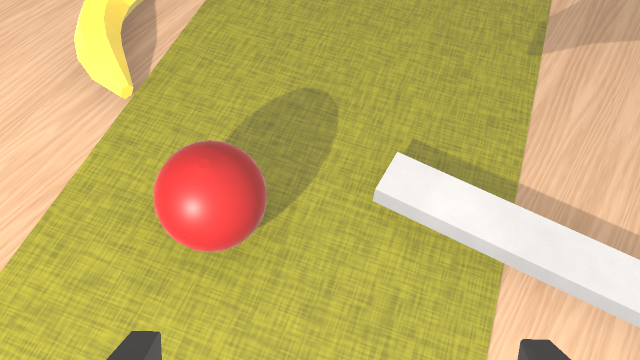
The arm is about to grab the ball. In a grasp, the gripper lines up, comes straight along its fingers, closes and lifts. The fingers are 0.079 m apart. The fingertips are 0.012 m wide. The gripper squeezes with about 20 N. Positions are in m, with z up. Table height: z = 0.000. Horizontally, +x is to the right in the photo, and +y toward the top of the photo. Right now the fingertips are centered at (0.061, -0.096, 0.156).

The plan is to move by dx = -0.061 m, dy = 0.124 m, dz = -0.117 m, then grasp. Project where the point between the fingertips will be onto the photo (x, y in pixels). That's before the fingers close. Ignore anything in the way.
(201, 181)

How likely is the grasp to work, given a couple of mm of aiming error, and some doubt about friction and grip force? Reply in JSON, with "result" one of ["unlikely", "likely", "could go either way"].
{"result": "likely"}

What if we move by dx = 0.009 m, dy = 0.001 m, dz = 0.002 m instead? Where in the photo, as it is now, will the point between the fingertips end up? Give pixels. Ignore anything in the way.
(383, 350)
